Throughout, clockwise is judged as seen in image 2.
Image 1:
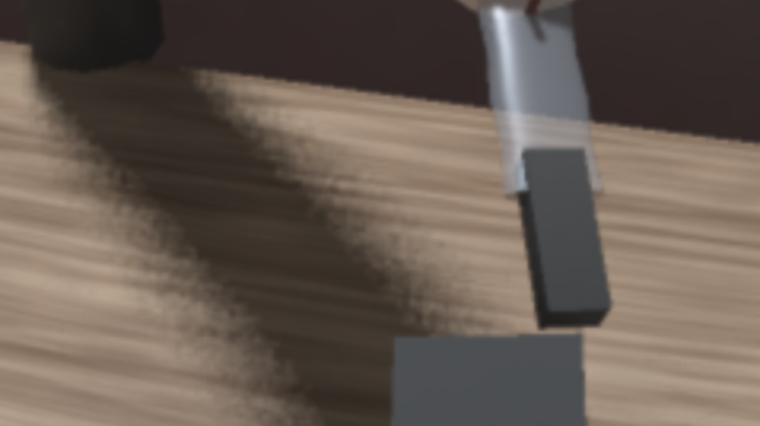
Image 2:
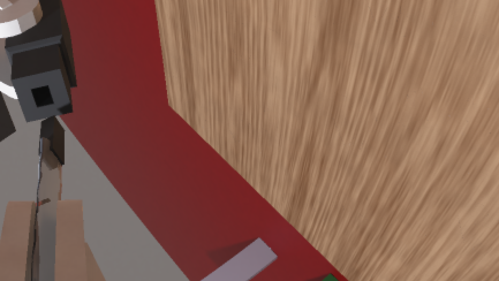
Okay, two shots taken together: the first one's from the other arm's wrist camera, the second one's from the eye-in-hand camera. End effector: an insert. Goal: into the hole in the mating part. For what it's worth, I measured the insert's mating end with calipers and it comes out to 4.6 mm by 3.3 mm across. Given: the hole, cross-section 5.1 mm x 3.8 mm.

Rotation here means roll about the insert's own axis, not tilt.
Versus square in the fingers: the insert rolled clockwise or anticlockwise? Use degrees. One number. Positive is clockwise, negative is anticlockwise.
-27
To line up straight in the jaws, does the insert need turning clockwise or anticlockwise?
clockwise
